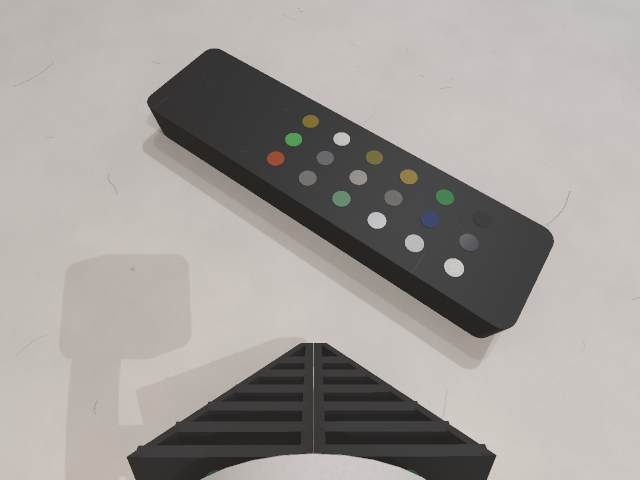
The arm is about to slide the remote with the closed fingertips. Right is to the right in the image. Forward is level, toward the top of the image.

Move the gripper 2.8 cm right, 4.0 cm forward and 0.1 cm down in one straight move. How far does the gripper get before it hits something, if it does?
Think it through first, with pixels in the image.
Path of the gripper's tip: (313, 359) to (388, 247)
Height above the table: 1.4 cm to 1.3 cm
After 3.9 cm, a finger hits the remote at (387, 257).
Answer: About 3.9 cm

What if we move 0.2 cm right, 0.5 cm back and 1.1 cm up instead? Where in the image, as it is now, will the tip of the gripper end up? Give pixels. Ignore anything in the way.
(320, 373)

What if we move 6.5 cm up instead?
(313, 313)
